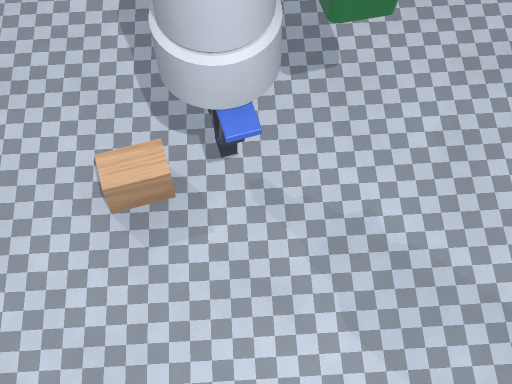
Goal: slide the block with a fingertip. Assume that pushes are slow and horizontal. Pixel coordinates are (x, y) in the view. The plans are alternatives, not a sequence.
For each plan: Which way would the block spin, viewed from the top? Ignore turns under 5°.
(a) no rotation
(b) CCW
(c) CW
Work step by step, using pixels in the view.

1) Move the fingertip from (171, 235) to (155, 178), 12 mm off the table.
Center of mass: (135, 176)
Looking along the push, its line passes 14 mm right of the center of mass.
Pushing on the right turns it counterclockwise.
Answer: b

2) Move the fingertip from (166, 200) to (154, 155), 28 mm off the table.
Center of mass: (135, 176)
Looking along the push, its line passes 17 mm right of the center of mass.
Pushing on the right turns it counterclockwise.
Answer: b

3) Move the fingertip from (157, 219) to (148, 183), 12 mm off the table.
Center of mass: (135, 176)
Looking along the push, its line passes 7 mm right of the center of mass.
Pushing on the right turns it counterclockwise.
Answer: b

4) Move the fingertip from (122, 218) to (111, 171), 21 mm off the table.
Center of mass: (135, 176)
Looking along the push, its line passes 17 mm left of the center of mass.
Pushing on the left turns it clockwise.
Answer: c

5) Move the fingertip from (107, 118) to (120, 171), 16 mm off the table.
Center of mass: (135, 176)
Looking along the push, its line passes 10 mm right of the center of mass.
Pushing on the right turns it counterclockwise.
Answer: b

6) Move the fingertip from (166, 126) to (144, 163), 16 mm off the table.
Center of mass: (135, 176)
Looking along the push, its line passes 1 mm right of the center of mass.
The fingertip meets that side 40° from head-on, so it slides along it, and the force ends up left of the center of mass.
That turns it clockwise.
Answer: c

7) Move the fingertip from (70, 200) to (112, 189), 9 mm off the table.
Center of mass: (135, 176)
The line of the push goes through the center of mass.
That leaves almost no lever to turn it.
Answer: a

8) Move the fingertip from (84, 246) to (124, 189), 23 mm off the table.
Center of mass: (135, 176)
The line of the push goes through the center of mass.
The fingertip meets that side 44° from head-on, so it slides along it, and the force ends up left of the center of mass.
That turns it clockwise.
Answer: c
